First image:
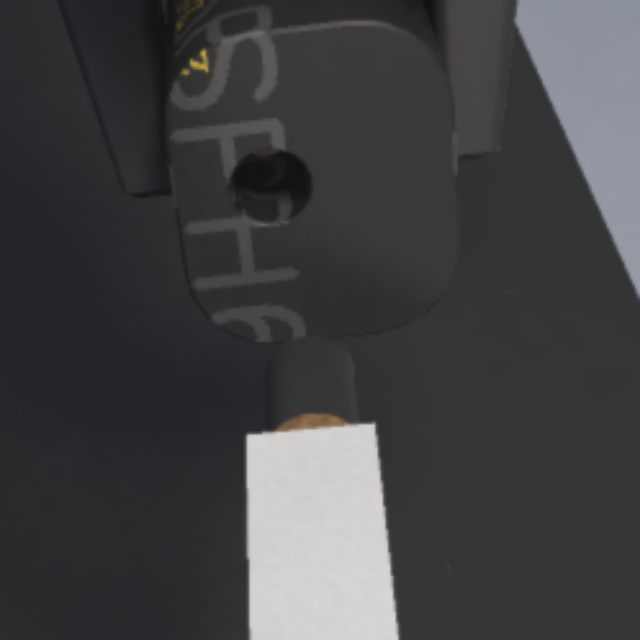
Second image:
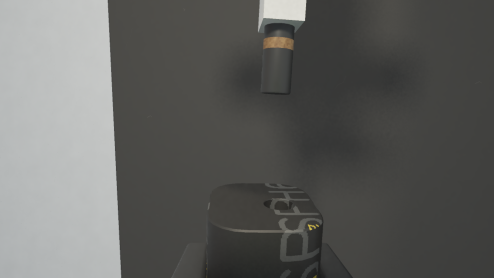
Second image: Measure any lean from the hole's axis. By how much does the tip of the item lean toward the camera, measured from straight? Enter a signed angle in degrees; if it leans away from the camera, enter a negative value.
6°

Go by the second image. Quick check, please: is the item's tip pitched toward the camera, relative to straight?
Yes

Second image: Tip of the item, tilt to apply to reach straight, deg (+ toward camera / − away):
-6°

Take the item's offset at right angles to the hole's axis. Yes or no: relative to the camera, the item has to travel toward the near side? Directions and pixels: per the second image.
Yes

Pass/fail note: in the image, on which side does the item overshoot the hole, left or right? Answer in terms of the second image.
Left

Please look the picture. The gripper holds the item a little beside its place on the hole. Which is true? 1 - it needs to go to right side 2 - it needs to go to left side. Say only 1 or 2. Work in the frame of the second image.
1
